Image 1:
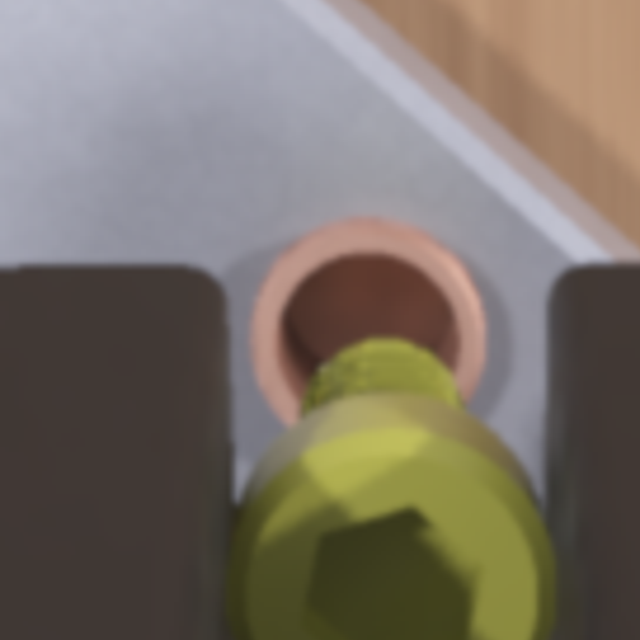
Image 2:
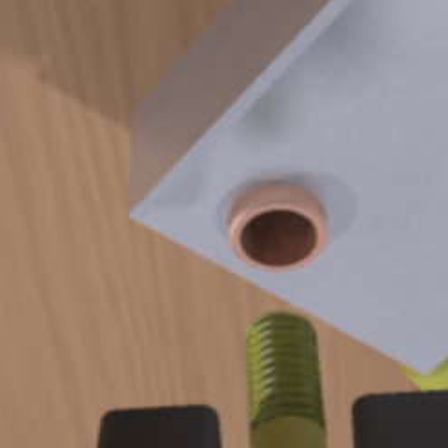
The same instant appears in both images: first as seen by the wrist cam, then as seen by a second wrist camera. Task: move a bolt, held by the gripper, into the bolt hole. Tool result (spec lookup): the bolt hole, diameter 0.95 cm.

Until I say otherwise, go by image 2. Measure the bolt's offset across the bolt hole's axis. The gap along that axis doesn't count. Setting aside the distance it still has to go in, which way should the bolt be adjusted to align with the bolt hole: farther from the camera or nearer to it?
Farther

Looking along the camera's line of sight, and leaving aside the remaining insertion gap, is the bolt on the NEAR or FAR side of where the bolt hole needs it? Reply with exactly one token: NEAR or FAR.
NEAR

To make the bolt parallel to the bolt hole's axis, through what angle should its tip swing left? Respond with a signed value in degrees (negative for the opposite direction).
1
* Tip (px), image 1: (383, 423)
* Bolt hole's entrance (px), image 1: (368, 343)
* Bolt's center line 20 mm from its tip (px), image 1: (388, 522)
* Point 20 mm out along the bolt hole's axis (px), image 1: (366, 420)
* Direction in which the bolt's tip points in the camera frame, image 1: [-0.06, -0.28, 0.96]
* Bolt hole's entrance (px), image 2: (278, 238)
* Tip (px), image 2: (280, 334)
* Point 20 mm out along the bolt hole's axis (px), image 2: (290, 368)
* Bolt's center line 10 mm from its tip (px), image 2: (286, 407)
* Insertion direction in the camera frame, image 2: [0.02, -0.55, 0.84]
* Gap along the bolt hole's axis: 15.9 mm
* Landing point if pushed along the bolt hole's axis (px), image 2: (271, 233)
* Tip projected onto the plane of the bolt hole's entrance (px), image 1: (383, 361)

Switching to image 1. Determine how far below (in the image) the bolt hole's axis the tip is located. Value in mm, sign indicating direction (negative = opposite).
1.0

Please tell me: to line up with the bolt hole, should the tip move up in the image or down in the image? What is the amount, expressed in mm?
1.0 mm up
